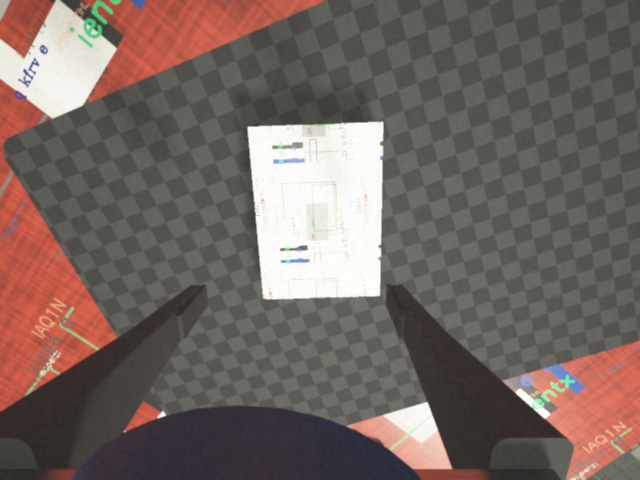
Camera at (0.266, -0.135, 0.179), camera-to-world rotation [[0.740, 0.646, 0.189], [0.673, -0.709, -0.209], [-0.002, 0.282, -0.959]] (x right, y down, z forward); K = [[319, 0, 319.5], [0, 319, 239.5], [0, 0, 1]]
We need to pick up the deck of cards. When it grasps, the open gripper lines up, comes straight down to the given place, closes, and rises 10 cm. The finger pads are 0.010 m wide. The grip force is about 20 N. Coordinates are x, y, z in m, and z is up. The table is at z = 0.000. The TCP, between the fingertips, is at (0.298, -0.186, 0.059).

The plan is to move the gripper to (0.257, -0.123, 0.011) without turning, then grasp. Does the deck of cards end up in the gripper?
No

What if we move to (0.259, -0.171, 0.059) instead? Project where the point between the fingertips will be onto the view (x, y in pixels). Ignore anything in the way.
(244, 207)
